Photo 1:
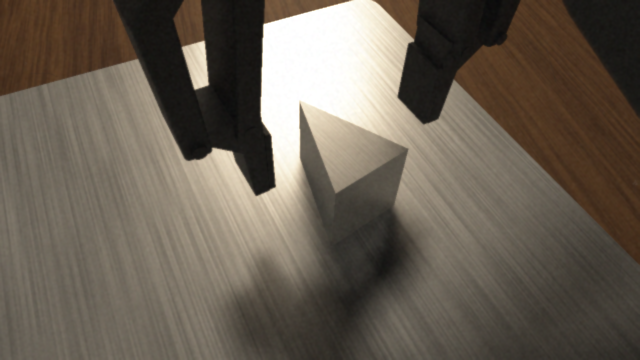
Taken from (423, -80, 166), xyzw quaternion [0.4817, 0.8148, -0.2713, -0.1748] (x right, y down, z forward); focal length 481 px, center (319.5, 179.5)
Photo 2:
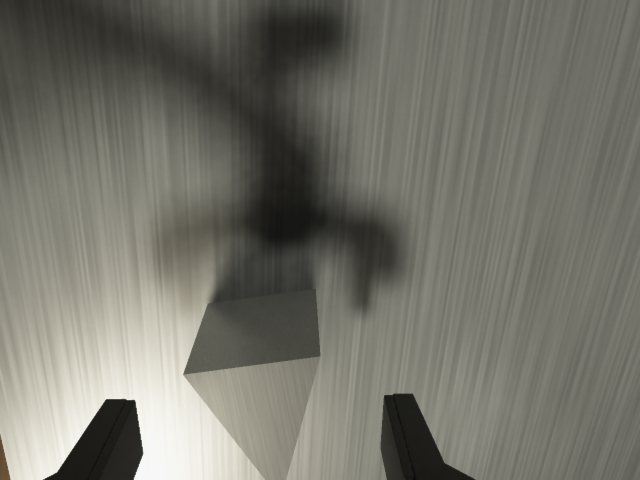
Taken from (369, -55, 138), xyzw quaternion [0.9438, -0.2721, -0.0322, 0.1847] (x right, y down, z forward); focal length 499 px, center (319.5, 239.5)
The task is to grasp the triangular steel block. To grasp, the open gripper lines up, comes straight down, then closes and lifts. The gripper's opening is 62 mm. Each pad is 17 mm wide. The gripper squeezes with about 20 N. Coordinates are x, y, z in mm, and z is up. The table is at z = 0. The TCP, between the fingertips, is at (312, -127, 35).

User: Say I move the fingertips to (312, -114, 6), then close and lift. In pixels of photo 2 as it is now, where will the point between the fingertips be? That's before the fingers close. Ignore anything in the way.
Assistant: (245, 326)

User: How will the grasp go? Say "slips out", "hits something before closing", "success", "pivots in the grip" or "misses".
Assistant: success

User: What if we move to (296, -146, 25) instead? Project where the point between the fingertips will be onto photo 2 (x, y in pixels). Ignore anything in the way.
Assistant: (255, 466)

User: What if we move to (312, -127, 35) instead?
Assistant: (262, 423)

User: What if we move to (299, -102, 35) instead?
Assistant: (162, 380)

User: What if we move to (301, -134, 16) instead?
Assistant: (251, 408)

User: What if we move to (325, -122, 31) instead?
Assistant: (295, 375)

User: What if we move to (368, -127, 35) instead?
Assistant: (456, 320)

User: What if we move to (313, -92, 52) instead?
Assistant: (167, 367)
